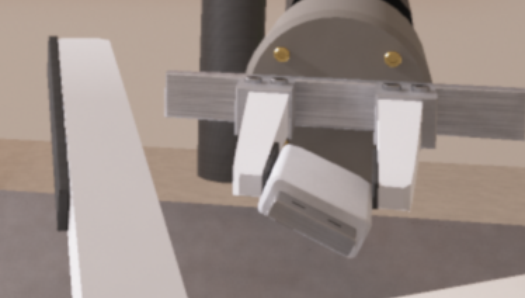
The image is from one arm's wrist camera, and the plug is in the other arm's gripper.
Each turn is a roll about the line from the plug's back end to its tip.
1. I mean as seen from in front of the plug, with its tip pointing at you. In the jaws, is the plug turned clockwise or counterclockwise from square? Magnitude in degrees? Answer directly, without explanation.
clockwise, 23°
